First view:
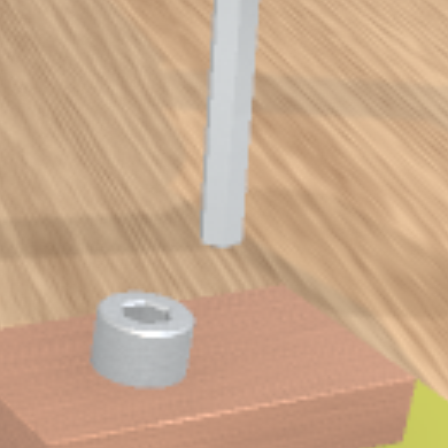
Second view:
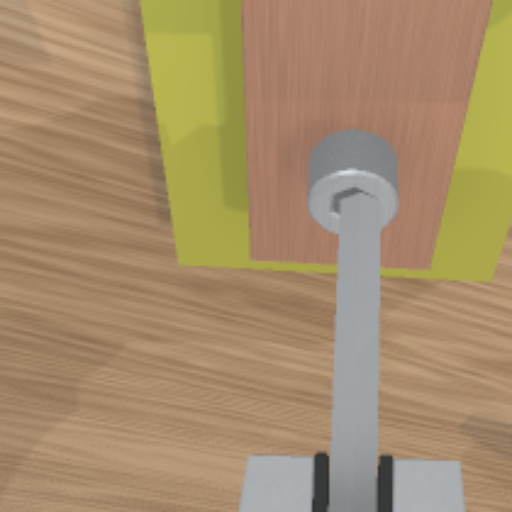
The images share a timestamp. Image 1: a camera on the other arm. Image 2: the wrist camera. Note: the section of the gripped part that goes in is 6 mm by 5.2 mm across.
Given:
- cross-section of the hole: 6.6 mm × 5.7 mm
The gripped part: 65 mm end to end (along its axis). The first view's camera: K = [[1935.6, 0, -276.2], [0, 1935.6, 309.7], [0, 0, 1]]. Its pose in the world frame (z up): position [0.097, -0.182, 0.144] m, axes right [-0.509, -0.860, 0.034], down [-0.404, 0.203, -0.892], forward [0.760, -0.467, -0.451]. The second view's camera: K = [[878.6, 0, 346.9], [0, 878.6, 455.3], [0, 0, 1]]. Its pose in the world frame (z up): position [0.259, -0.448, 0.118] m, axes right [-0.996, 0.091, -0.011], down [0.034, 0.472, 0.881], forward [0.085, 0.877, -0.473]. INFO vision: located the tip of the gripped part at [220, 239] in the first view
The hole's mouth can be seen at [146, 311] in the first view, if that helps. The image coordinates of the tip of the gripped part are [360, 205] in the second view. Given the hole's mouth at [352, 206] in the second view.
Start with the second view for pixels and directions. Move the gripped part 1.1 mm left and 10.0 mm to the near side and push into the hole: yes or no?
No. That move goes the wrong way. Tilt the gripped part's back end 6° to the near side, pivoting on its leading end. Twist it 4° clockwise, as seen from its back end. Move the gripped part 1.1 mm left and 10.0 mm to the far side. Then slide it straight in.
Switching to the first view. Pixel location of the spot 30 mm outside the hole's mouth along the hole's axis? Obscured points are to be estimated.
[176, 104]
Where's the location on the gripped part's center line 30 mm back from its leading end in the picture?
[234, 29]
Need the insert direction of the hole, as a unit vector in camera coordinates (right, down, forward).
[-0.03, 0.89, 0.45]
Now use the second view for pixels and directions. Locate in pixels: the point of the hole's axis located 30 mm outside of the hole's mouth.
[351, 382]
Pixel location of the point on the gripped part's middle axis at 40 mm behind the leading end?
[352, 498]
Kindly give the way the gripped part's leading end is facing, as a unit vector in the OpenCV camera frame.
[0.03, -0.92, 0.38]
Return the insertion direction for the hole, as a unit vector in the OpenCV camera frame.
[0.01, -0.88, 0.47]
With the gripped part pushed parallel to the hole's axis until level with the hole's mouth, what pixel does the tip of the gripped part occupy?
[360, 152]
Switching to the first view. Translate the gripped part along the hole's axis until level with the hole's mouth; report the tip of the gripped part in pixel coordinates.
[209, 302]
